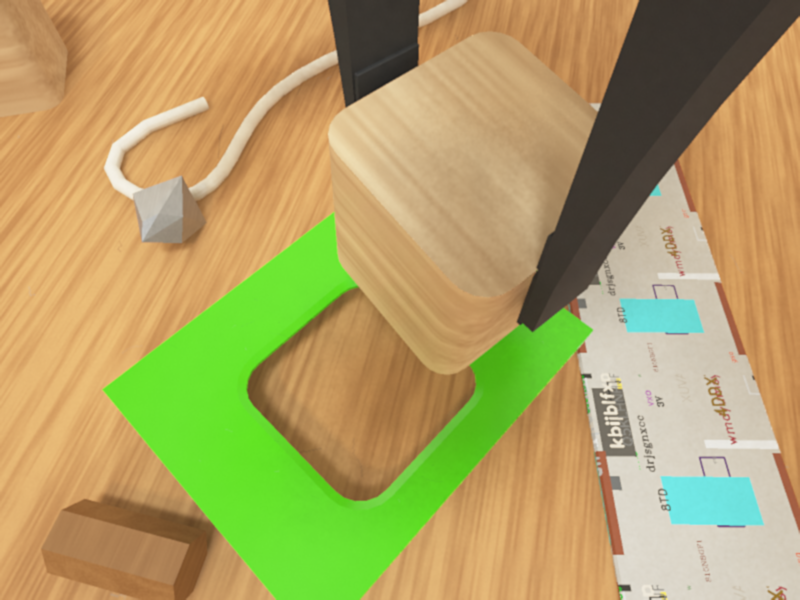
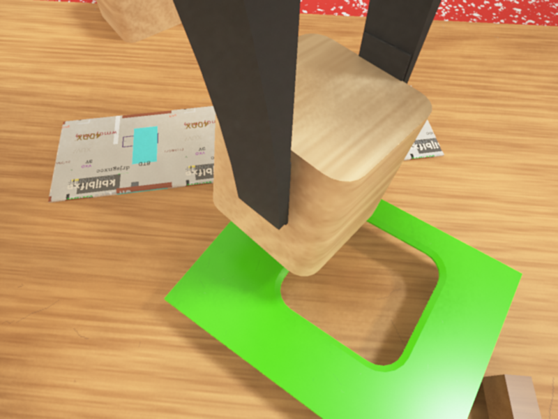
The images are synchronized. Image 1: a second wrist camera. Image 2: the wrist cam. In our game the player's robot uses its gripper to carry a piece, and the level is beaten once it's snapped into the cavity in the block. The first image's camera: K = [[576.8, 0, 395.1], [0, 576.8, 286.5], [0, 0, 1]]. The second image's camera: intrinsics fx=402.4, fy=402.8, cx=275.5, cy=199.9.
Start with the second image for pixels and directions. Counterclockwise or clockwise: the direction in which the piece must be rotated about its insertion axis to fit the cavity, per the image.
counterclockwise

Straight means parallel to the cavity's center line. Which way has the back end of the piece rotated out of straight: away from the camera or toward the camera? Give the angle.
Away from the camera, 7°

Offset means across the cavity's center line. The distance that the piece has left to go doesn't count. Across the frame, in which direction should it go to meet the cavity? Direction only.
right

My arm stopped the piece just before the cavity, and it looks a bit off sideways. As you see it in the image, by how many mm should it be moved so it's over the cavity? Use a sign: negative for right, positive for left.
-27.1 mm

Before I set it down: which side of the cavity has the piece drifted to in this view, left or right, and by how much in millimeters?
Left, 27.1 millimeters

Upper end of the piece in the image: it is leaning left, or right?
right

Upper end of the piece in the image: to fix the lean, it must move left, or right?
left

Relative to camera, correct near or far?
Near
